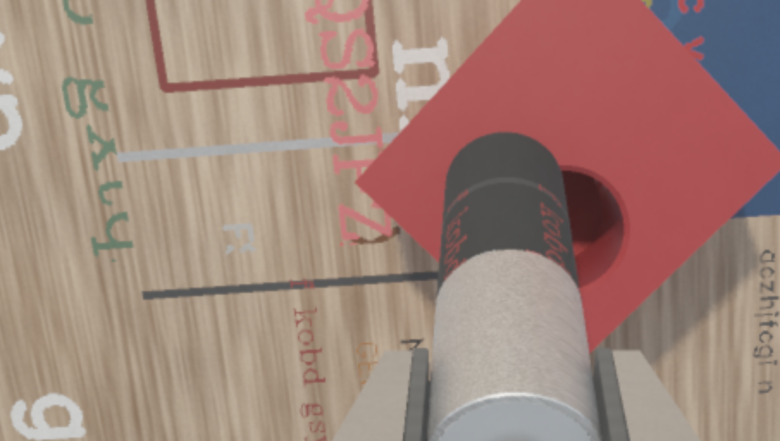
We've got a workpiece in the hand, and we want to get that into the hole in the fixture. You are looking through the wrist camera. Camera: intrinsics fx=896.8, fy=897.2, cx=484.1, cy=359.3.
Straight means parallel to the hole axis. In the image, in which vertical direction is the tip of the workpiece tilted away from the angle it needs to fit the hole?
Up
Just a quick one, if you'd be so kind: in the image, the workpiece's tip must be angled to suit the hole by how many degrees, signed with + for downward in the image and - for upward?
+22°
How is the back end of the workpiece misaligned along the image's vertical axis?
Tilted down
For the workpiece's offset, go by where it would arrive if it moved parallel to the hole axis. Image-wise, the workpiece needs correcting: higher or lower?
Lower
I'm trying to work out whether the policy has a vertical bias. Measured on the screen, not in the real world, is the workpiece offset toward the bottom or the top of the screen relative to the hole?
Top
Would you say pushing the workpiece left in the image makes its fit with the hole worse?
Yes
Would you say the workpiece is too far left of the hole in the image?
Yes
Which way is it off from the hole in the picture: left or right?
Left
